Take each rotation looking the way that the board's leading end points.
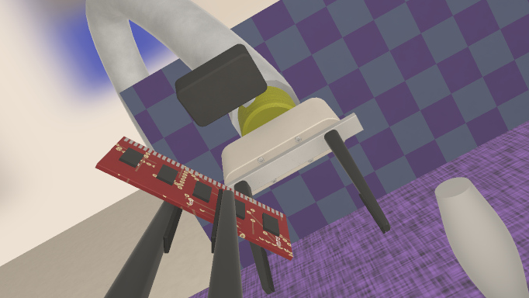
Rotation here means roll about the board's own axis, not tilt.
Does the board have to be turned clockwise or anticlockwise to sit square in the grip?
Anticlockwise
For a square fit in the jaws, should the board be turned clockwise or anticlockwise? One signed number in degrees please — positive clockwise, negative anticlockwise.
-28
